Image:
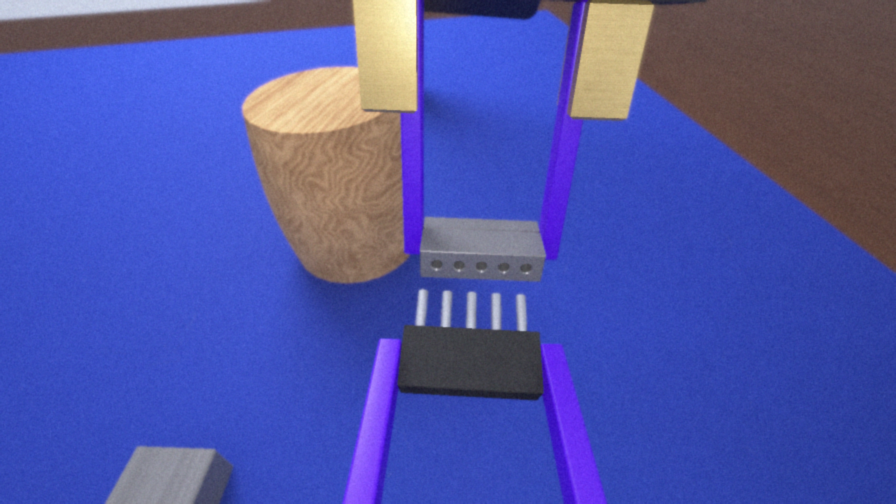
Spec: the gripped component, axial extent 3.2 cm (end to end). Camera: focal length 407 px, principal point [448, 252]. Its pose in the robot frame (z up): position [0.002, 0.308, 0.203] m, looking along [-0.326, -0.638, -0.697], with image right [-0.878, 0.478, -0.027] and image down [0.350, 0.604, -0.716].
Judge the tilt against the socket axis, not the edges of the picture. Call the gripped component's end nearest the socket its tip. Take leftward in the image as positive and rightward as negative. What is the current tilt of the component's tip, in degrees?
-2.6°
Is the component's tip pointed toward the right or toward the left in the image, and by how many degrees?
Toward the right, 2.6°
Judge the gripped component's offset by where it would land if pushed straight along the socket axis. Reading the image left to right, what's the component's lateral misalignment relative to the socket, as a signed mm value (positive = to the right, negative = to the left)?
-3.6 mm
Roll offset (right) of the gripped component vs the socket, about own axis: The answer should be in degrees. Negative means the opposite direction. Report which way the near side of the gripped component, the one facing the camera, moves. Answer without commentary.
-0.4
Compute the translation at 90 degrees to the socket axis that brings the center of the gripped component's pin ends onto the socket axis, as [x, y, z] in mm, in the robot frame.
[-3.1, 1.8, -0.1]
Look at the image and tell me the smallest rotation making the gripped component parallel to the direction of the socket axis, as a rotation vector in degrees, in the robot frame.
[19, -11, 2]
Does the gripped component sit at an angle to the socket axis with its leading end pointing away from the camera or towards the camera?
Towards
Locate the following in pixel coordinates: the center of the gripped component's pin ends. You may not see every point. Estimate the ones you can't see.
[471, 294]
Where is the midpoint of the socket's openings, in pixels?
[481, 267]
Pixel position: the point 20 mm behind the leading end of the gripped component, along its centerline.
[470, 353]
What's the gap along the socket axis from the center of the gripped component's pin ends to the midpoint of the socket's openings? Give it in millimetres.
14.4 mm
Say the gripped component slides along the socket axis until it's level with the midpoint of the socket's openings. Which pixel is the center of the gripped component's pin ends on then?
[471, 266]
